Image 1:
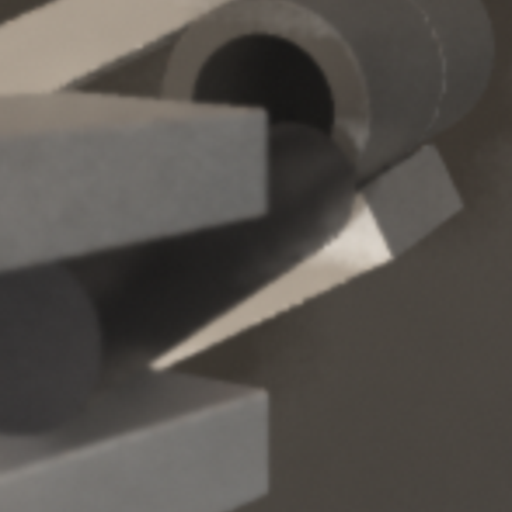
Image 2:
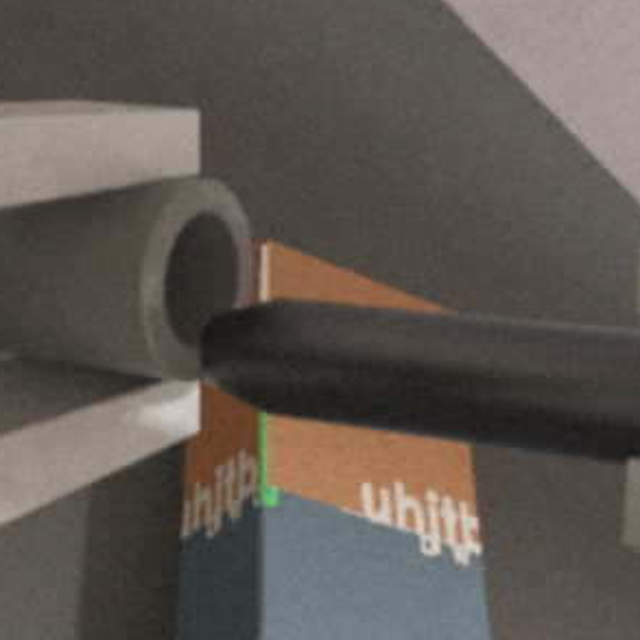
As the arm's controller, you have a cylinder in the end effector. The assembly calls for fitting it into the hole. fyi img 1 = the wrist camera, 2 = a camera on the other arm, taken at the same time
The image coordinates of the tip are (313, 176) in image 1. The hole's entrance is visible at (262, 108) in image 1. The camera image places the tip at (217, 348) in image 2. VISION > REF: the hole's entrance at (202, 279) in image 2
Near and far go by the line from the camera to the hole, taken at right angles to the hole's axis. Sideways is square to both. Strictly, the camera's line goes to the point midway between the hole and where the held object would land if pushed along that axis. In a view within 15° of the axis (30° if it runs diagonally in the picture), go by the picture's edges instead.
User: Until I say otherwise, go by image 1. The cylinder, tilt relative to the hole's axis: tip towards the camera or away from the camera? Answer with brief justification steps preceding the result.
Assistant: If it were straight, the cylinder would be seen about 22° from end-on
It's seen about 19° from end-on
Its tail end leans 22 - 19 = 3° towards the camera, so its tip points away from the camera
Final answer: away
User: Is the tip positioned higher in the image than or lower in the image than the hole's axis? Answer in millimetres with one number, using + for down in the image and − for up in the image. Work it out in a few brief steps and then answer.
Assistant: Tip at (313, 176), hole at (262, 108)
Gap along the axis ≈ 0.3 mm
Pushed straight in, it lands at (315, 175)
Its miss has a component of 83.7 px down in the image
Scale that way ≈ 10.22 px/mm
Offset = 83.7 / 10.22 = 8.2 mm
Final answer: 8.2
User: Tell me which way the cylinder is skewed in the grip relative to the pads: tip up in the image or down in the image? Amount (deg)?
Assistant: 0 degrees
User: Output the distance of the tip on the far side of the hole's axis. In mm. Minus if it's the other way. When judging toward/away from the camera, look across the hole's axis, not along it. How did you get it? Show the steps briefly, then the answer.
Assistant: Image 1: tip at (313, 176), hole at (262, 108)
Image 2: tip at (217, 348), hole at (202, 279)
Let g be the gap along the axis, d the offset away from image 1's camera, and s the offset downward in image 1
s ≈ 8.2 mm
In image 1 it looks -2.0 mm out along the axis: 0.38 g + 0.92 d - 0.05 s = -2.0
In image 2 it looks 2.5 mm out along the axis: 0.84 g - 0.53 d + 0.15 s = 2.5
Solving: g = 0.3 mm, d = -1.9 mm
Final answer: -1.9
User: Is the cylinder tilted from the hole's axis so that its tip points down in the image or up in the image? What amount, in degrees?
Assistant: 0 degrees
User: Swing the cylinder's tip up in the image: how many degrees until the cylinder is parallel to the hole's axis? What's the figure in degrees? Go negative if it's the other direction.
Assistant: 0
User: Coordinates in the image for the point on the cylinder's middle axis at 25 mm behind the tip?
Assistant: (232, 221)
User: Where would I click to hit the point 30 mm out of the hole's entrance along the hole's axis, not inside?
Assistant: (139, 163)
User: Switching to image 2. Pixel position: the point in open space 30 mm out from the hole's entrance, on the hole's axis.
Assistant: (453, 309)
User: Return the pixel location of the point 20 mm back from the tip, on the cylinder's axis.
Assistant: (382, 368)
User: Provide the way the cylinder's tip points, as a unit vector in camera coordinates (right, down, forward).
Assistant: [-0.87, 0.03, 0.49]
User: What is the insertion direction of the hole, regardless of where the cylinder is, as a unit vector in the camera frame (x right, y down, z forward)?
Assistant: [-0.84, 0.02, 0.54]
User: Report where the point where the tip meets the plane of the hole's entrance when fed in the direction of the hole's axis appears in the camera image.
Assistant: (214, 348)
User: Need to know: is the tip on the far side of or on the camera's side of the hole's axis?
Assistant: far side
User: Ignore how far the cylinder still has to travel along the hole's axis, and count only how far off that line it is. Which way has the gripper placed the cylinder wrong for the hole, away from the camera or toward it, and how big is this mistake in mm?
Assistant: Away from the camera, 4.3 mm.
